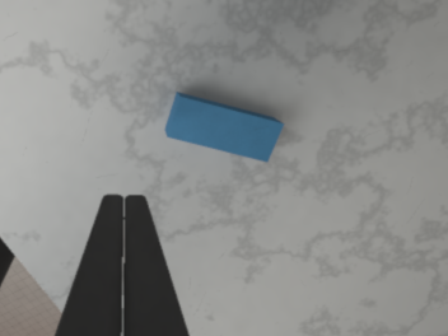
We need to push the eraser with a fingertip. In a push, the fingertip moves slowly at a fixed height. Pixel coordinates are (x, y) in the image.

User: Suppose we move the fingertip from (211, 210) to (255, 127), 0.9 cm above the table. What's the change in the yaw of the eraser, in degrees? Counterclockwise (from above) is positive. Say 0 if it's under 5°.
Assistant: 36
